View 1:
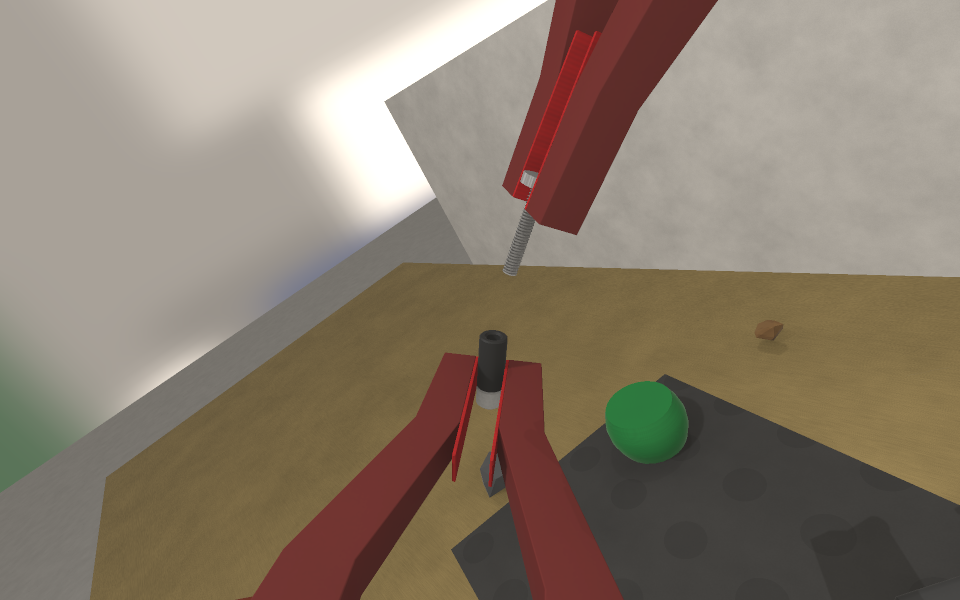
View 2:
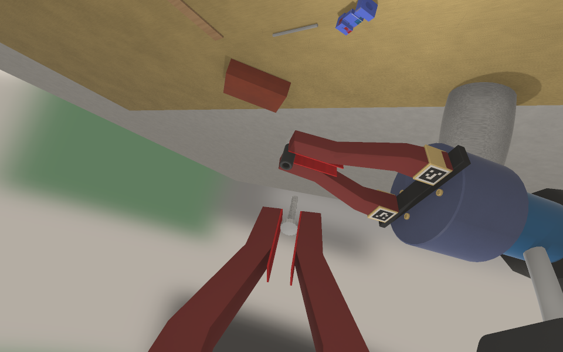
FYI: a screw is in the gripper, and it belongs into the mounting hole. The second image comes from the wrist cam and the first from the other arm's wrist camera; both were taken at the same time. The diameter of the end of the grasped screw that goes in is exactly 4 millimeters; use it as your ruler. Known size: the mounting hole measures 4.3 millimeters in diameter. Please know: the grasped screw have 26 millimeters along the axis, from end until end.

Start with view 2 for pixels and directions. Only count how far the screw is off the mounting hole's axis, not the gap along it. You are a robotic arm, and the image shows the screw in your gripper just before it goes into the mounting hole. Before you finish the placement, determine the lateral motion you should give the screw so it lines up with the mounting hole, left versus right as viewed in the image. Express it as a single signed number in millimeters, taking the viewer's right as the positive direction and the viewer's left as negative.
-10 mm
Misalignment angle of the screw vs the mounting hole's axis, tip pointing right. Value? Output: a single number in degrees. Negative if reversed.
-0.7
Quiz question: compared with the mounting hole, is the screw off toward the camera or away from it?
Toward it
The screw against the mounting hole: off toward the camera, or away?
toward the camera
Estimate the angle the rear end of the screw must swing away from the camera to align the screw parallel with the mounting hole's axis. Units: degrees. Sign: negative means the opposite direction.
14.0
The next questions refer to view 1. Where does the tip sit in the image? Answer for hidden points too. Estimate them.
(509, 272)
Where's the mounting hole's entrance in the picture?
(493, 335)
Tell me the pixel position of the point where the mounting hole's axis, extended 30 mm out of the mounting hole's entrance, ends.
(500, 239)
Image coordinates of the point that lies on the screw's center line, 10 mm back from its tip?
(521, 237)
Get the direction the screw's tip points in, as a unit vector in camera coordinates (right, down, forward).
[-0.29, 0.87, 0.39]
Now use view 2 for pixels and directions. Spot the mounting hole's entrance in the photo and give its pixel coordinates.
(285, 165)
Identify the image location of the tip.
(295, 197)
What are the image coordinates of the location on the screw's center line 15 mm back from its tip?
(291, 214)
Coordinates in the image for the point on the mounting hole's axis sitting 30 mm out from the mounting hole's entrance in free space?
(275, 202)
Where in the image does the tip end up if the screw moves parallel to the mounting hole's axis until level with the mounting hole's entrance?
(302, 168)
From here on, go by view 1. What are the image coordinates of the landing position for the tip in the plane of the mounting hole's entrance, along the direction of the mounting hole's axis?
(503, 353)
